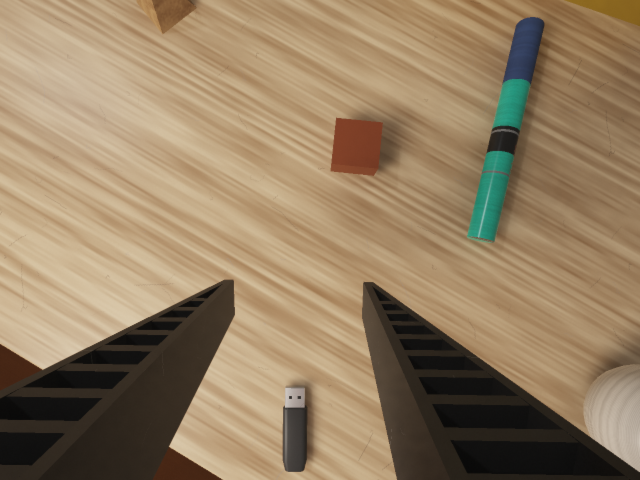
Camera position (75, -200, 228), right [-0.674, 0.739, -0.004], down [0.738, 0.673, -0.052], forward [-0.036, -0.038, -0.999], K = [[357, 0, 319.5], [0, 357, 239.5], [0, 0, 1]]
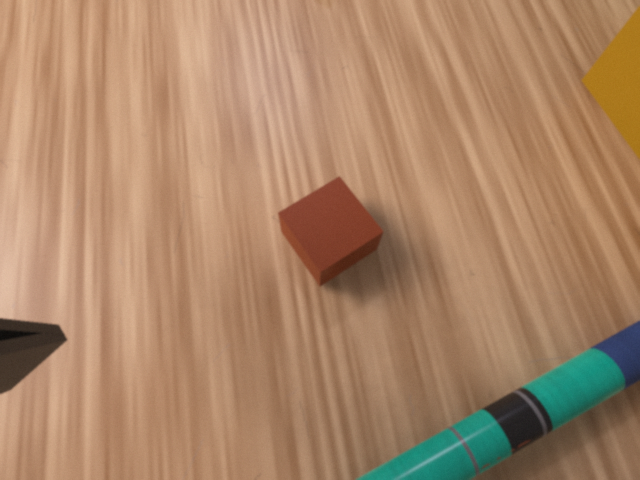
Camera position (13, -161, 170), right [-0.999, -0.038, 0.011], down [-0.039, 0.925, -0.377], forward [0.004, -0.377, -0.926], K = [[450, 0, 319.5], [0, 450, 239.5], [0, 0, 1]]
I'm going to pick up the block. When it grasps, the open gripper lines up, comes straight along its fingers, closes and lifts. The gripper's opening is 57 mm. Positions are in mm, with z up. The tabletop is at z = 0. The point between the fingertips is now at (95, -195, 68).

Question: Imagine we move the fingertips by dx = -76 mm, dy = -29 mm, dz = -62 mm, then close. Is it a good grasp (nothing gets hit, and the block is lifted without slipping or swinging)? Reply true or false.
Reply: true

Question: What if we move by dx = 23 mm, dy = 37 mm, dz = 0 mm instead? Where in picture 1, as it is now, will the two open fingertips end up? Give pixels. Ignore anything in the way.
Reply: (259, 393) and (389, 395)

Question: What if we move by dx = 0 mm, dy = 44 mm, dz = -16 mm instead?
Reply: (308, 355) and (426, 357)

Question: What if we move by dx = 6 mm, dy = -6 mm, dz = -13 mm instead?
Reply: (223, 296) and (341, 298)
